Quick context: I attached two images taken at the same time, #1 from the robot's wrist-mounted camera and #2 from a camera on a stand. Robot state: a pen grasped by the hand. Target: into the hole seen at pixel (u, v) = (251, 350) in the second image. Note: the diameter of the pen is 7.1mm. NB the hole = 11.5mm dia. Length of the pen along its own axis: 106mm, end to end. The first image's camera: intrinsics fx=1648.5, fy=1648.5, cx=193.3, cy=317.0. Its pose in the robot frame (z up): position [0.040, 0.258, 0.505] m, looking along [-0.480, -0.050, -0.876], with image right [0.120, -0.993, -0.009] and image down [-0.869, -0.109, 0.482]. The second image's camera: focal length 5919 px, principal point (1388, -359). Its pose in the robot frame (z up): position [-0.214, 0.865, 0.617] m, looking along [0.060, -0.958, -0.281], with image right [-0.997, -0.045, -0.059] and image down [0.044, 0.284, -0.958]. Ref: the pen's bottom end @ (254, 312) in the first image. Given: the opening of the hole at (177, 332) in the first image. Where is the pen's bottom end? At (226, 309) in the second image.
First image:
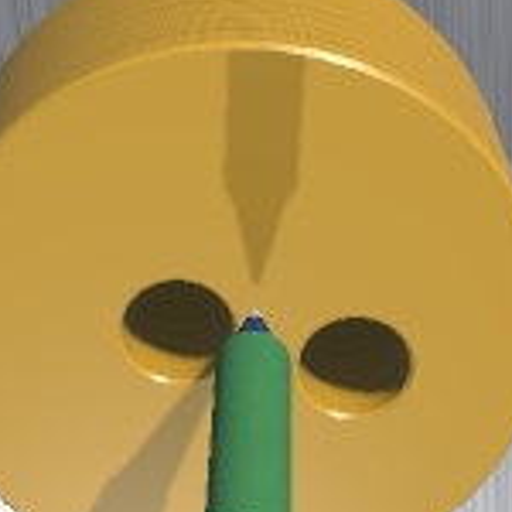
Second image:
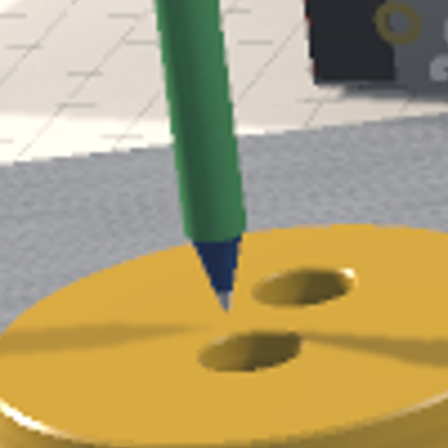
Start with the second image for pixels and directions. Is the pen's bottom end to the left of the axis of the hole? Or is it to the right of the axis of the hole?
Left
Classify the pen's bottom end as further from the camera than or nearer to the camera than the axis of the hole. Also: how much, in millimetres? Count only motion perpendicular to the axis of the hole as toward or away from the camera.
8 mm further
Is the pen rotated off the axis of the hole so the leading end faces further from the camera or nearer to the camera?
Further
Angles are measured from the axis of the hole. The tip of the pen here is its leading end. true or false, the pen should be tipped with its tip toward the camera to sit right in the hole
true
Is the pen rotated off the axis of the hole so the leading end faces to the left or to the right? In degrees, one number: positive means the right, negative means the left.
0
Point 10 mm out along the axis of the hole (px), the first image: (175, 383)
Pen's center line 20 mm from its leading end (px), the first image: (251, 420)
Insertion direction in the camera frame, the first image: [0.01, -0.48, 0.88]
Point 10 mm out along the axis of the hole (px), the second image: (241, 268)
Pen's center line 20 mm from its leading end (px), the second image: (205, 149)
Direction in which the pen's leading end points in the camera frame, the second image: [0.05, 0.95, 0.32]
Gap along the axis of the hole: 2 mm
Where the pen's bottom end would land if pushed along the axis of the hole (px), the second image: (228, 326)
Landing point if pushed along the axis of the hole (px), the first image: (254, 302)
